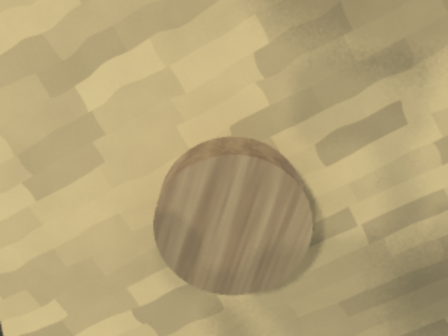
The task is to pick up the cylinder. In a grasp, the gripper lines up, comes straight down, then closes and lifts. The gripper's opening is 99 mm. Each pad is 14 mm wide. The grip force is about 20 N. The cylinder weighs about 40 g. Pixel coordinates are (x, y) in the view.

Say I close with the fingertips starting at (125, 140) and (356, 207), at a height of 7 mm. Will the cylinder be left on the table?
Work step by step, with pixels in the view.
Way in: clear.
The fingers overlap it by 15 mm from their tips.
Width at the pads: 57 mm
Once gripped, the pads press on it about 25° from head-on.
Weight: about 40 g
Center of mass: (232, 217), 18 mm horizontally from the middle of where it's gripped
The pads can hold that.
Answer: No.
